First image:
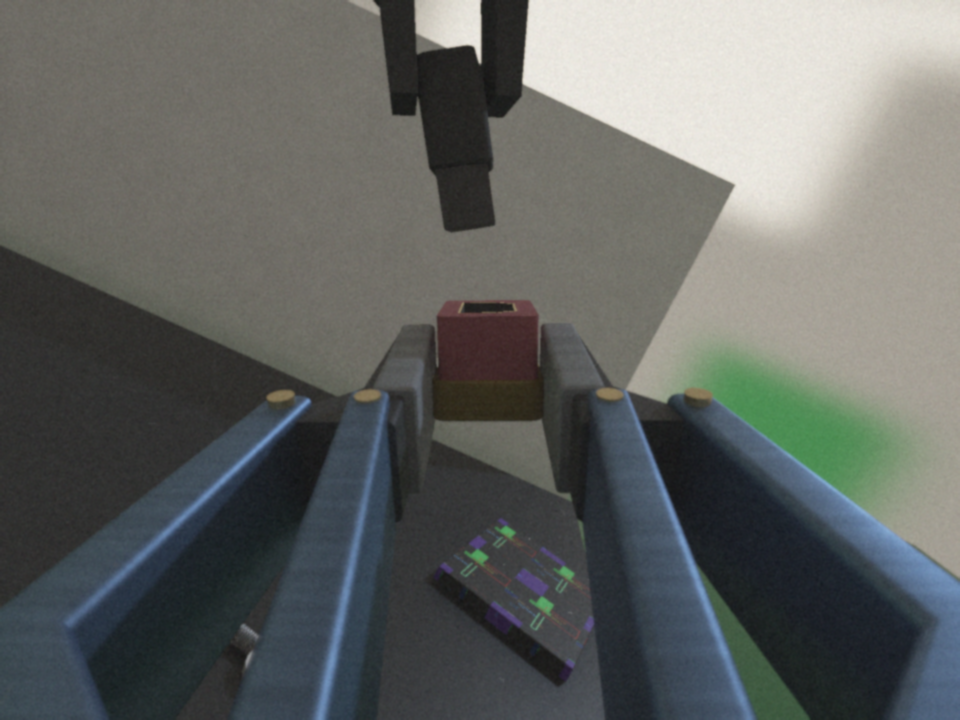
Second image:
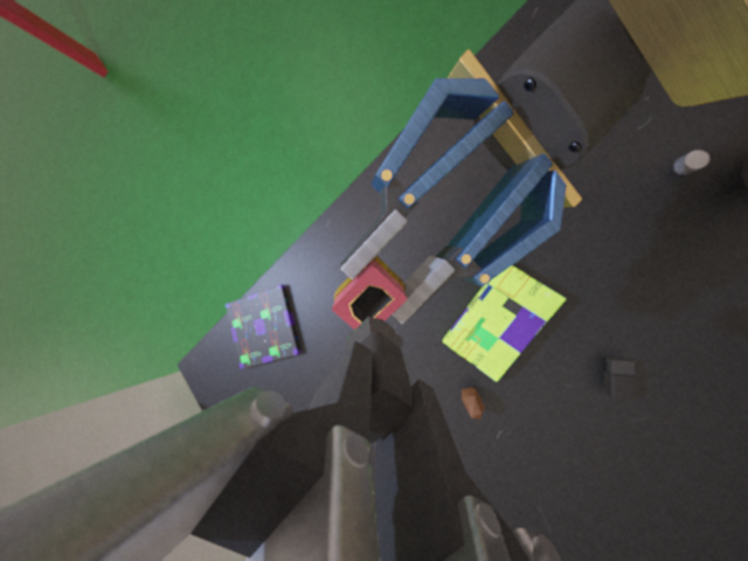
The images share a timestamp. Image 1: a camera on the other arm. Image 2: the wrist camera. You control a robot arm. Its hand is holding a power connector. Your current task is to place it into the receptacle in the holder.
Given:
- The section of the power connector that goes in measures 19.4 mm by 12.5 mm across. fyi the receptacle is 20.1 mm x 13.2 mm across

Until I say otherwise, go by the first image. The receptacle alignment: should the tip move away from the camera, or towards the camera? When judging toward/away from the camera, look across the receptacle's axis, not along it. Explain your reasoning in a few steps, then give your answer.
The first image: tip at (471, 228), receptacle at (487, 307)
The second image: tip at (368, 334), receptacle at (369, 303)
Let g be the gap along the axis, d the offset away from the first image's camera, and s the offset to the right in the first image
s ≈ -4.0 mm
In the first image it looks 20.3 mm out along the axis: 0.99 g + 0.13 d = 20.3
In the second image it looks 13.2 mm out along the axis: 0.38 g + 0.71 d - 0.6 s = 13.2
Solving: g = 19.9 mm, d = 4.6 mm
Final answer: towards
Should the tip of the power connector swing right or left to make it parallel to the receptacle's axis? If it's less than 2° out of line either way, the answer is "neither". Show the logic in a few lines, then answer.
Tip at (471, 228)
30 mm back along its center line: (453, 104)
If it were straight, that would be at (469, 101)
The difference has a component of 16.2 px left
At about 4.08 px/mm, that's 16.2 / 4.08 = 4.0 mm
Its rear end leans asin(4.0 / 30) = 8° that way, so its tip points right
Final answer: left
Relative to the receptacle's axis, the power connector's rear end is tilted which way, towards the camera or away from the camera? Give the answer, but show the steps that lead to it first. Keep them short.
If it were straight, the power connector would be seen about 91° from end-on
It's seen about 93° from end-on
Its rear end leans 93 - 91 = 2° away from the camera, so its tip points towards the camera
Final answer: away
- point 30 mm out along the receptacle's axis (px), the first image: (487, 185)
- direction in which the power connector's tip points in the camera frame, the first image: [0.14, 0.97, 0.20]
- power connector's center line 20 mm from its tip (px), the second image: (371, 368)
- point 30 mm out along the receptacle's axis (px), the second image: (367, 334)
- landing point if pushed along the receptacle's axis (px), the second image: (368, 315)
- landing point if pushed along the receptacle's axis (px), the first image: (472, 305)
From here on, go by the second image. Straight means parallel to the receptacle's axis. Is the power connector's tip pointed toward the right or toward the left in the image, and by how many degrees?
Toward the left, 5°
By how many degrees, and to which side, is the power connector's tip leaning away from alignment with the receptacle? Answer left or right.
5 degrees, left
